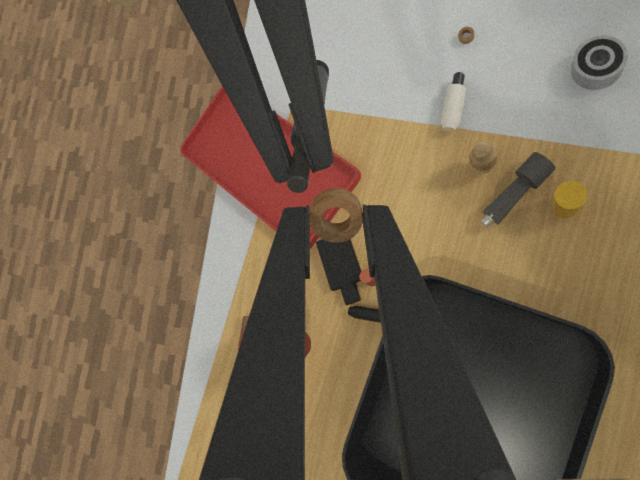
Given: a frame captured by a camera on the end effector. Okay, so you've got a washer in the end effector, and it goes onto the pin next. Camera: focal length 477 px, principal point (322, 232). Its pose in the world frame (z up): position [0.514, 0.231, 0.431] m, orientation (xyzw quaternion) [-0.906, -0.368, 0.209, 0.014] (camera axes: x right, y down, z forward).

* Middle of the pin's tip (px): (297, 185)
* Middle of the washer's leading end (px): (336, 210)
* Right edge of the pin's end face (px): (305, 186)
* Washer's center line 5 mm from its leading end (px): (335, 219)
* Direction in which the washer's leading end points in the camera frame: [0.04, -0.54, 0.84]
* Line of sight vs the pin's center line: 36°
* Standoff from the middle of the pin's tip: 15.5 mm
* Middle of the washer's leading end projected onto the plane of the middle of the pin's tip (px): (338, 179)
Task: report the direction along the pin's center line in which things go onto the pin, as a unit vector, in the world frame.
[-0.69, 0.43, -0.59]
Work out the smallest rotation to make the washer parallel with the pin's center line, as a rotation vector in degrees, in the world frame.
[6, 5, -4]
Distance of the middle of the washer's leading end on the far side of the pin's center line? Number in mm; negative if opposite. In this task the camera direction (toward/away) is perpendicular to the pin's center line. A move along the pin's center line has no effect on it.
-4.3
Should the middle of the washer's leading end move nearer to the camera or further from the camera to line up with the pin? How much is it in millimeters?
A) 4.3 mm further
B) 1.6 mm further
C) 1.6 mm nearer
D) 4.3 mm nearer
A
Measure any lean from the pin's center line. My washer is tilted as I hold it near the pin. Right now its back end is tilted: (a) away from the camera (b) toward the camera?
b
